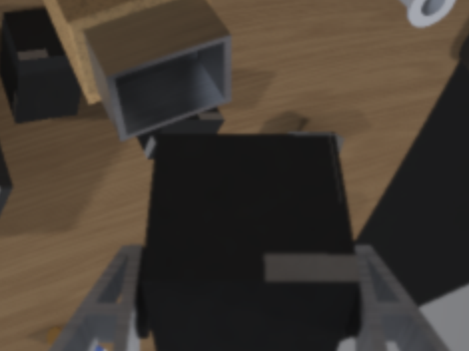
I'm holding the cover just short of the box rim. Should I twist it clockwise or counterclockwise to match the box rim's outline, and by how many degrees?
Counterclockwise, 2 degrees.
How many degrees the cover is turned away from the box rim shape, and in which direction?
2° clockwise
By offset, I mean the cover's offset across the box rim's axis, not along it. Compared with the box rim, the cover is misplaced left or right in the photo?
Right
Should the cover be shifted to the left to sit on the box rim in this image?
Yes
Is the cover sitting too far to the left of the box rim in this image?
No
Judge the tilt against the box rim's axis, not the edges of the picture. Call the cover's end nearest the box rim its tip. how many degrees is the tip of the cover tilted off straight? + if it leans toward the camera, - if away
-17°
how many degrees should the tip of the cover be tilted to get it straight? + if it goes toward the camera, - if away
+17°
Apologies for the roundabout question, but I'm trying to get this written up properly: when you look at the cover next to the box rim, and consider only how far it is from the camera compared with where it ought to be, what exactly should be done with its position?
Move it closer to the camera
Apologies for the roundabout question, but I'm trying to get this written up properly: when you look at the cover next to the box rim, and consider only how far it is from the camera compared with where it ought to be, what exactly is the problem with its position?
It's too far from the camera
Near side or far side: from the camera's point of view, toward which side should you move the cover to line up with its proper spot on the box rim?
Near side
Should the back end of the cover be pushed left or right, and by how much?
Right, 21°
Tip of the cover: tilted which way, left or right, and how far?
21° to the right
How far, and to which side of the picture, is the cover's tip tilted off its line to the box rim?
21° to the right
